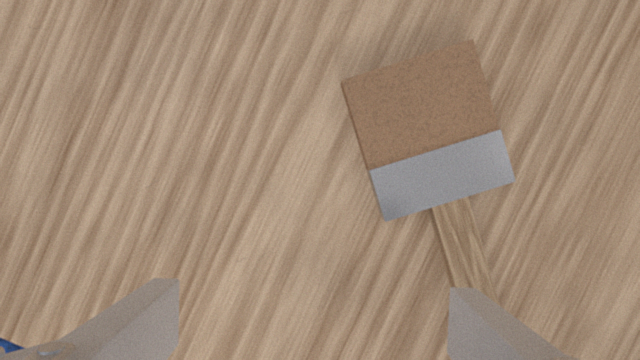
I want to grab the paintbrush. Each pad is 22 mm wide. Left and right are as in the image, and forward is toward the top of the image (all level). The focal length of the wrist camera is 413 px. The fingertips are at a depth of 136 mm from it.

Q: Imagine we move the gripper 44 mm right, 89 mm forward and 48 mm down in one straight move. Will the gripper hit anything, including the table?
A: No

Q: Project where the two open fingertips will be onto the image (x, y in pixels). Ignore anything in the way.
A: [313, 71] and [517, 77]

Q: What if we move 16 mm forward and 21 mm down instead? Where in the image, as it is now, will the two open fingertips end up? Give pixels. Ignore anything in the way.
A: [196, 249] and [432, 257]

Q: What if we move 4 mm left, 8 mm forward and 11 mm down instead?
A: [176, 279] and [427, 287]

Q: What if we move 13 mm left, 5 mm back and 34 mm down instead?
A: [176, 293] and [392, 300]

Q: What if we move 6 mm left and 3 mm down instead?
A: [163, 309] and [427, 317]
